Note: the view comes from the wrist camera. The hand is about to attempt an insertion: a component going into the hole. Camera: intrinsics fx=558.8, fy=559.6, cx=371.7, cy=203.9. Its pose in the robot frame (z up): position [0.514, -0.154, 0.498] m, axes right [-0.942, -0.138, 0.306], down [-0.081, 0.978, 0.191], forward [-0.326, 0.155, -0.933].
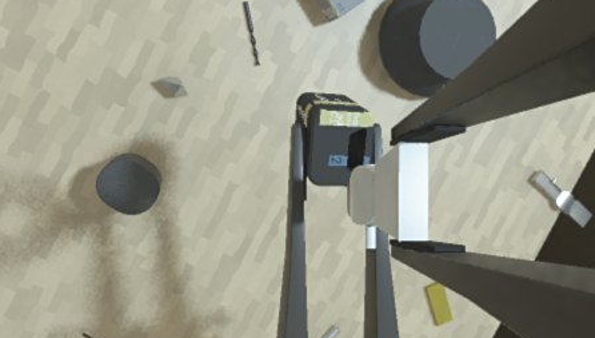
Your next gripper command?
Tilt the component's tail end 20° down in the image, pivoting on its tip. Shift the component 9.2 mm right and 11.6 mm up in the image. Then slide it straight in.
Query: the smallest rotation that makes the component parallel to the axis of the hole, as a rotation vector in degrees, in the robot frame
[-20, -3, 0]
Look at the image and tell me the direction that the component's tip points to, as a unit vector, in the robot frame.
[-0.05, 0.20, -0.98]
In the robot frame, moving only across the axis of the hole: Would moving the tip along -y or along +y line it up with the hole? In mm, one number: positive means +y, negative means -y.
-13.0
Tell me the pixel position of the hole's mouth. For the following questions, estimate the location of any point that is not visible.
(356, 152)
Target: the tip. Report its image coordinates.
(351, 197)
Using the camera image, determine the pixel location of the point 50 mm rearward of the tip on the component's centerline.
(388, 194)
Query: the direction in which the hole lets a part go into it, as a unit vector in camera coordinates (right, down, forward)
[-0.28, -0.34, 0.90]
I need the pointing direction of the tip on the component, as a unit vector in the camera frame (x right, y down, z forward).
[-0.28, 0.01, 0.96]
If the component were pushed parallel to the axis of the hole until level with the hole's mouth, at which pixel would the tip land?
(337, 178)
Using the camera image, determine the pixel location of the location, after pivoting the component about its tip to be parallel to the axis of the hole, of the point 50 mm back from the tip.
(388, 245)
